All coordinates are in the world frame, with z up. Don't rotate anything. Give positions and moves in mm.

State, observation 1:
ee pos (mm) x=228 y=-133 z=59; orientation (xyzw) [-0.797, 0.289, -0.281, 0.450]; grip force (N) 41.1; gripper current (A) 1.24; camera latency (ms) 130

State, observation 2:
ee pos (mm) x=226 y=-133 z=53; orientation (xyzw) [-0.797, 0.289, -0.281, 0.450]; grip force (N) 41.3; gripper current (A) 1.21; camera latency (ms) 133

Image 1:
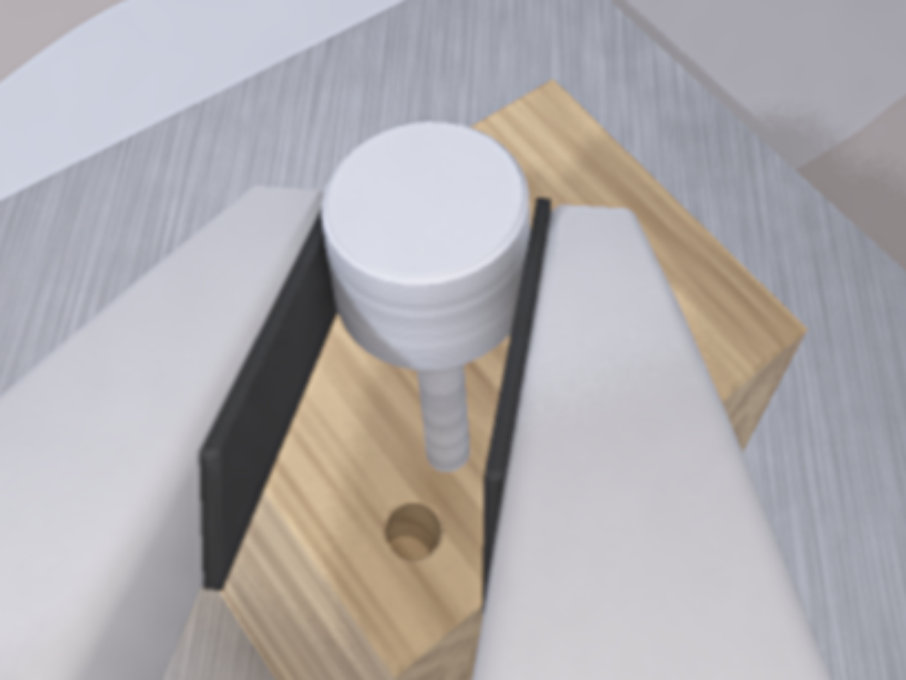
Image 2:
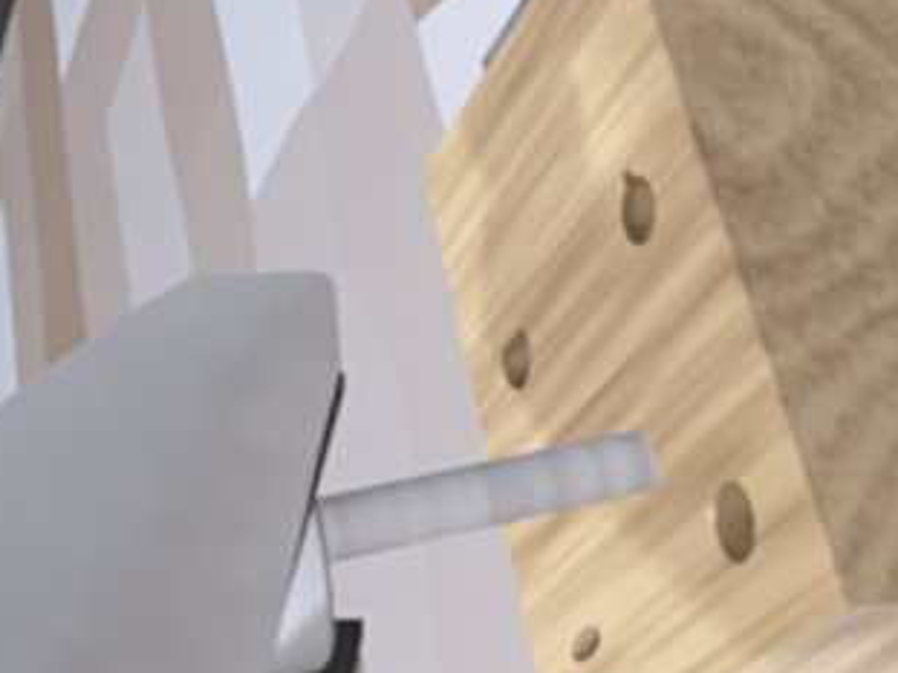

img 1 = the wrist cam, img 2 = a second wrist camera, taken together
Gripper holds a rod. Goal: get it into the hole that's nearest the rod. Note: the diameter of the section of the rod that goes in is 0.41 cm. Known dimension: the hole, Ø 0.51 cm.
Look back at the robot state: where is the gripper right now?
x=226 y=-133 z=53
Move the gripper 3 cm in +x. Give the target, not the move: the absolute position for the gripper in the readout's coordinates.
x=256 y=-133 z=53
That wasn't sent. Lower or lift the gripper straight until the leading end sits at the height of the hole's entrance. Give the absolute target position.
x=226 y=-133 z=50
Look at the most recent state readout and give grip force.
41.3 N
